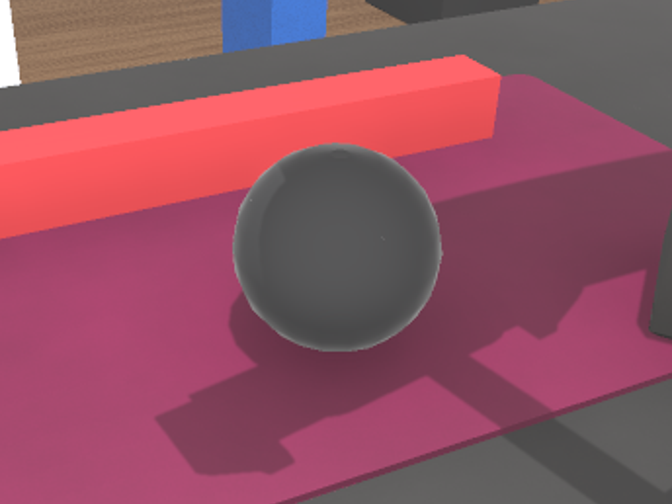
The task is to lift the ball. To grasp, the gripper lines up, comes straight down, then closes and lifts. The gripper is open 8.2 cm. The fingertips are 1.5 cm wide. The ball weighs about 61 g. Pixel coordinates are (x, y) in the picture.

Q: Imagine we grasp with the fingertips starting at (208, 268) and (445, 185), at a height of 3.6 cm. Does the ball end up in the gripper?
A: Yes
